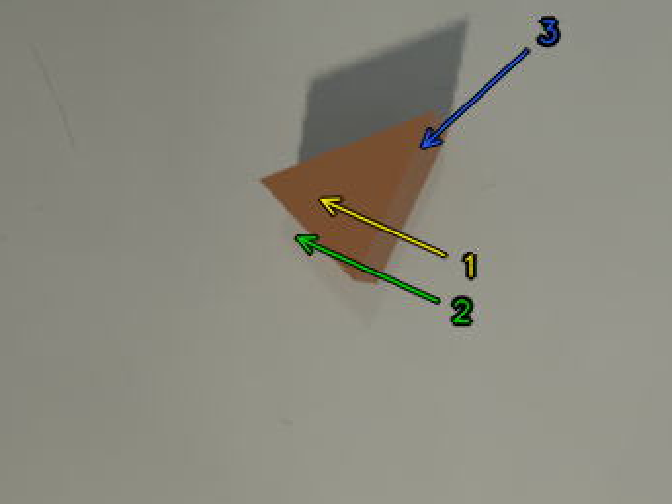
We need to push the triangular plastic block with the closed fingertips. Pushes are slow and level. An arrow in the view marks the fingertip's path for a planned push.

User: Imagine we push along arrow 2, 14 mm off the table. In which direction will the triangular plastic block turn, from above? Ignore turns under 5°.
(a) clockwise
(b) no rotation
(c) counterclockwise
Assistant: a
